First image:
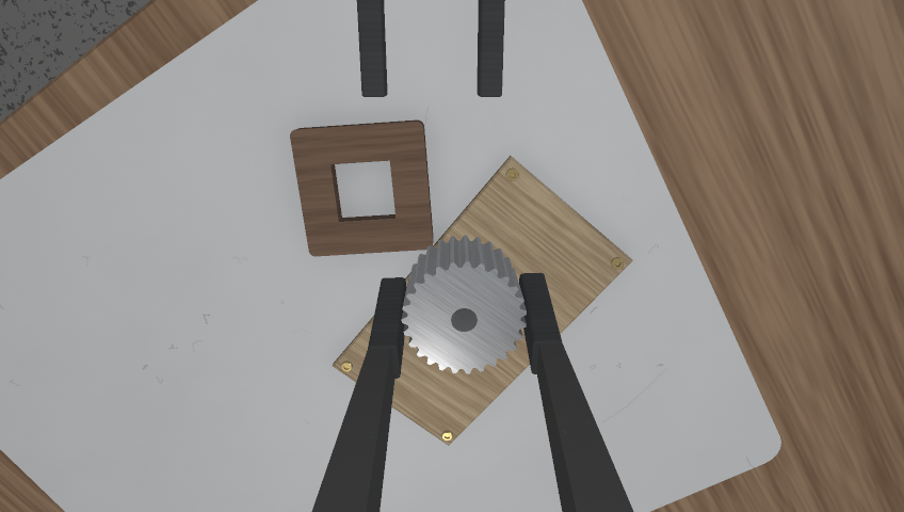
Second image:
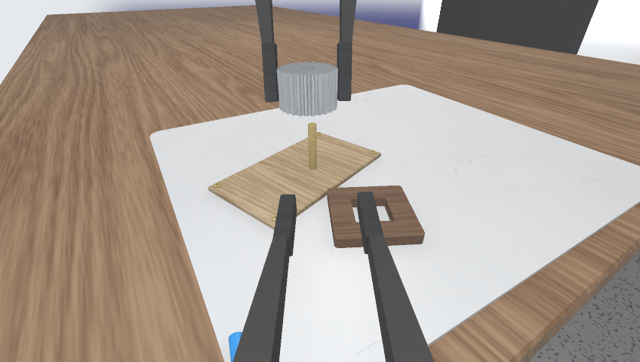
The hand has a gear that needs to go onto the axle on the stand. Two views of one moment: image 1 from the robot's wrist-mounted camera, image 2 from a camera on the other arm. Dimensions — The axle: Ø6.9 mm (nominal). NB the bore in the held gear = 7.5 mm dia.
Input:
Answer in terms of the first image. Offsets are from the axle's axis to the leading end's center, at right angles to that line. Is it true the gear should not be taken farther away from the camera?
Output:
No
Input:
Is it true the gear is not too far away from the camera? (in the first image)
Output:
Yes
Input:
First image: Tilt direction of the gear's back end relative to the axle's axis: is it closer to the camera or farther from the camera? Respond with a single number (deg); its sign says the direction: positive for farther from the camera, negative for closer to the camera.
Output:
1
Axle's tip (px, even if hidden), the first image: [457, 358]
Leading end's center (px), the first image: [462, 287]
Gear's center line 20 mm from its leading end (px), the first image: [464, 315]
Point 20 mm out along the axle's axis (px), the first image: [458, 385]
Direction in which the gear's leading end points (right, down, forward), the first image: [0.00, -0.35, 0.94]
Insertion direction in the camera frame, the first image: [0.01, -0.33, 0.94]
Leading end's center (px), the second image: [308, 106]
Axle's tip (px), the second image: [312, 124]
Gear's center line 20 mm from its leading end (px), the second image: [307, 73]
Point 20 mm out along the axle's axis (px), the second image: [311, 99]
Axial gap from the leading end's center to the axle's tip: 29.8 mm
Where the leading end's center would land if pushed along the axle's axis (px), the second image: [309, 149]
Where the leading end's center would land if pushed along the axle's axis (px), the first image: [461, 257]
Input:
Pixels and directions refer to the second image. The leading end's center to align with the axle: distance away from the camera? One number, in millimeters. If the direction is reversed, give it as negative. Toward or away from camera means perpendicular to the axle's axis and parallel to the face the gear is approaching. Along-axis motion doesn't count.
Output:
43.5
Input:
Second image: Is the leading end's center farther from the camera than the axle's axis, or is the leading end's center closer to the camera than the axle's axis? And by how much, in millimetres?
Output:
Closer, 43.5 mm
